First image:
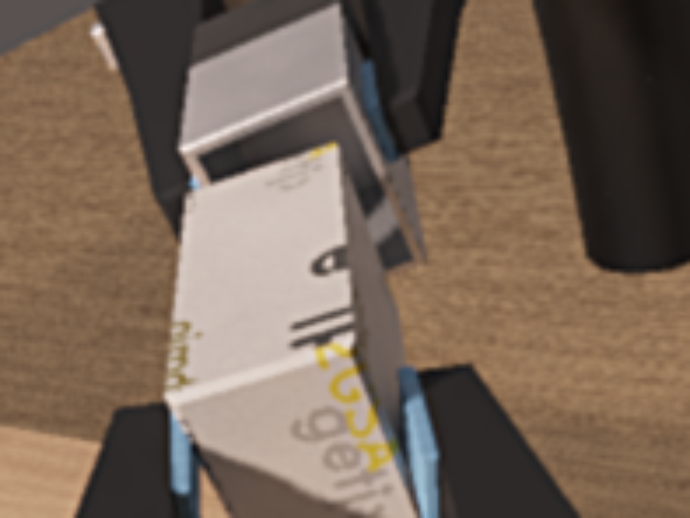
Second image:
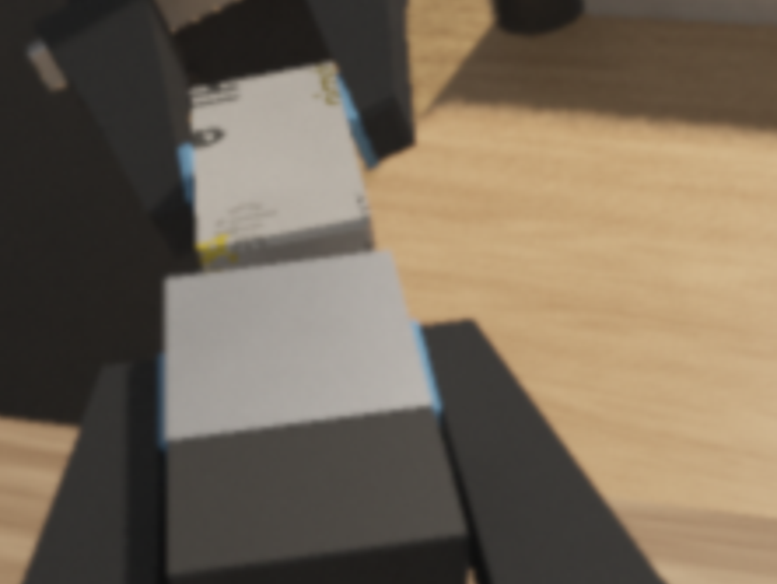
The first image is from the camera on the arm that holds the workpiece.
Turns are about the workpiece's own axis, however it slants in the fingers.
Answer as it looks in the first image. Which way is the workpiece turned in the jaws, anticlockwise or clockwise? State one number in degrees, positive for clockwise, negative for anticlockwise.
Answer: -14

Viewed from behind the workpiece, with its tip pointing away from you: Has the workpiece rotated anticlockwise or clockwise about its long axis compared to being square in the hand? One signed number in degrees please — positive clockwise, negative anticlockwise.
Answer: -14

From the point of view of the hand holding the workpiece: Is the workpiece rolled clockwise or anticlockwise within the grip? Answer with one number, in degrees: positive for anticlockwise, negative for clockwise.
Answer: 14

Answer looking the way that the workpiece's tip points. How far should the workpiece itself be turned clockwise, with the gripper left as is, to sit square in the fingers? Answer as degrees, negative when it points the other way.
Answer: 14
